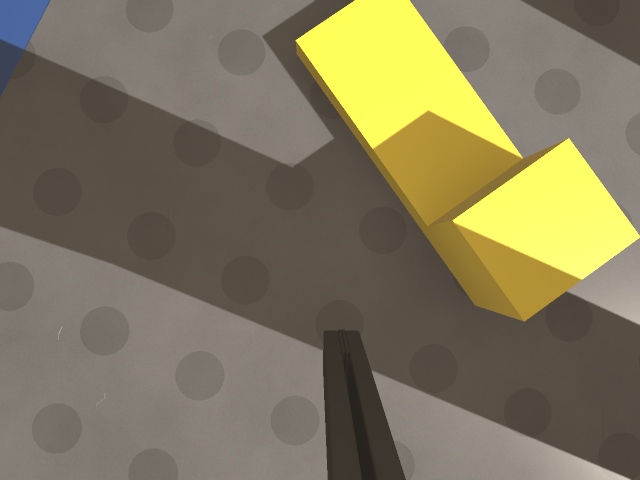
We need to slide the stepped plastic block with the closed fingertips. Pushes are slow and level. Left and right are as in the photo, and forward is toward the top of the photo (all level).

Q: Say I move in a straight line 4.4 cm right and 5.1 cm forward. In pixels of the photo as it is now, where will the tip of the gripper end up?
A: [462, 204]

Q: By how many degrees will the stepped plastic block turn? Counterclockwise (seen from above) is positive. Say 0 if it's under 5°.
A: 0
